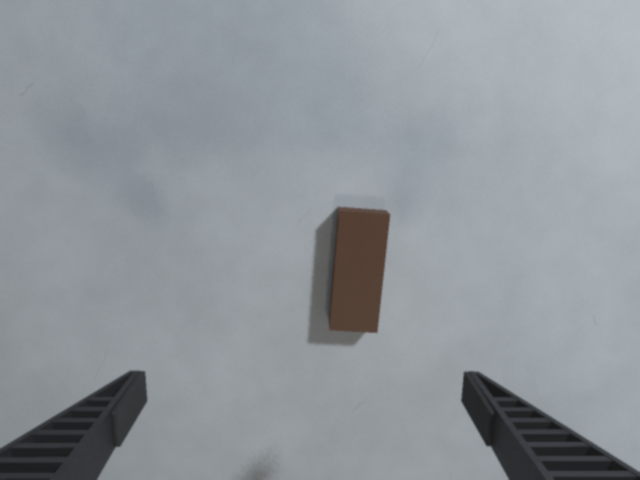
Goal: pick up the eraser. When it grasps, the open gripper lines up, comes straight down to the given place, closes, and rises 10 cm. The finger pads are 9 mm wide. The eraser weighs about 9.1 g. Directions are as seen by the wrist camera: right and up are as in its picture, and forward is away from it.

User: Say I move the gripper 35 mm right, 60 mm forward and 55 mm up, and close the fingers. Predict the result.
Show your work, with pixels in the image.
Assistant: Open fingertips: (287, 205) and (504, 208)
Their height above the table: 5 mm
Way in: clear.
The fingers overlap it by 6 mm from their tips.
They meet a corner or a slope.
That's too steep for friction to hold.
Answer: It slips out as the fingers close.
